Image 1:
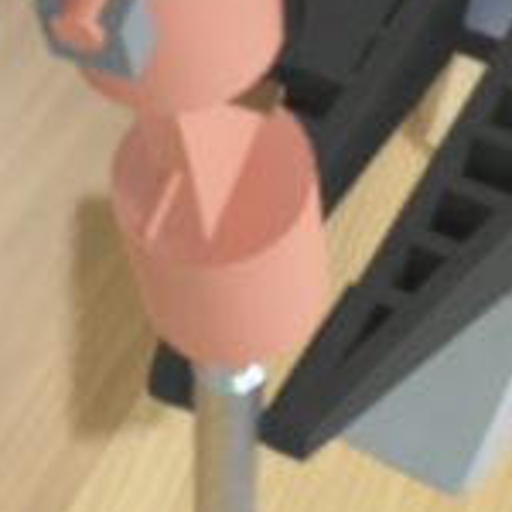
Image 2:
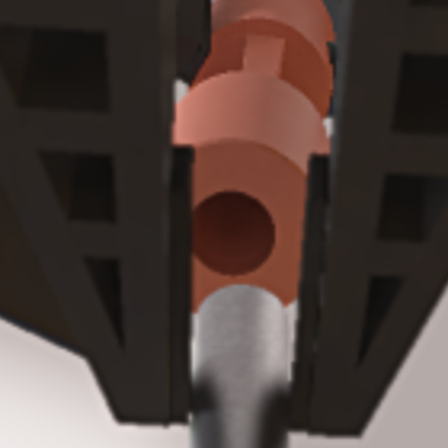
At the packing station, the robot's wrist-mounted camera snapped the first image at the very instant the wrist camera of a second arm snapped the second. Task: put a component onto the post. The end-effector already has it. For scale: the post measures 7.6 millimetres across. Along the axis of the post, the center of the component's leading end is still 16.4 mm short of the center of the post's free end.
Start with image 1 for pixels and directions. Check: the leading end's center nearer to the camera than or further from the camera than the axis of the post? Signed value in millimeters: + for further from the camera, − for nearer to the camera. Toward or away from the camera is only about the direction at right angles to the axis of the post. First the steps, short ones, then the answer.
Leading end at (236, 284), post at (229, 354)
Gap along the axis ≈ 16.4 mm
Pushed straight on, it lands at (233, 369)
Its miss has a component of 14.6 px nearer to the camera
Scale that way ≈ 8.69 px/mm
Offset = 14.6 / 8.69 = 1.7 mm
Final answer: -1.7

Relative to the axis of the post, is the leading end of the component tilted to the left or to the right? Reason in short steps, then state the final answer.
Leading end at (236, 284)
30 mm back along its center line: (198, 119)
If it were straight, that would be at (242, 84)
The difference has a component of 42.9 px to the left
At about 12.75 px/mm, that's 42.9 / 12.75 = 3.4 mm
Its rear end leans asin(3.4 / 30) = 7° that way, so its leading end points to the right
Final answer: Right
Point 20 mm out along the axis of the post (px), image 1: (232, 247)
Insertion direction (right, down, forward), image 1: [-0.01, 0.51, 0.86]
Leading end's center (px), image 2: (231, 234)
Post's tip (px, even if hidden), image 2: (242, 319)
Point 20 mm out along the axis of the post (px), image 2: (245, 201)
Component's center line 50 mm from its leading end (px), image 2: (261, 77)
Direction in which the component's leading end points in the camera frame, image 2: [-0.03, 0.56, -0.82]
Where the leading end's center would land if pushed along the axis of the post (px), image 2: (228, 332)

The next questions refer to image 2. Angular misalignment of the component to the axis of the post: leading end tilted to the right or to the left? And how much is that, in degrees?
Left, 3°

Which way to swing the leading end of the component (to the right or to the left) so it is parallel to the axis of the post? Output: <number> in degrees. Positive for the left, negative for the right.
-3
